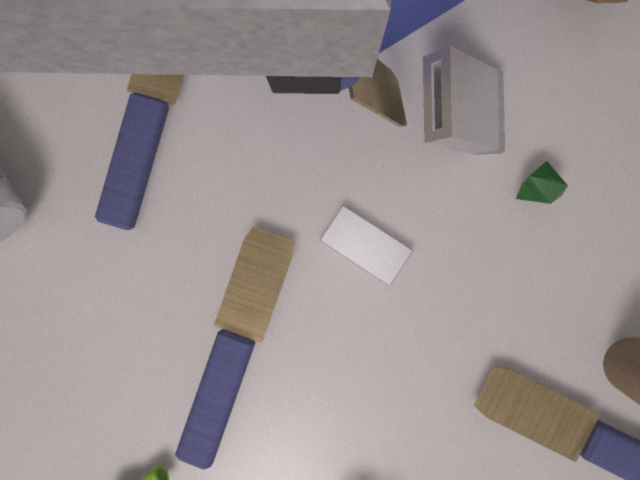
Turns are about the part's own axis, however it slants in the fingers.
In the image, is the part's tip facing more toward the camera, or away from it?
away
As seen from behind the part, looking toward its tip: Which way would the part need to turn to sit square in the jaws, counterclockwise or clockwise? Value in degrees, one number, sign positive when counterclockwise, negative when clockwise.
-13.0
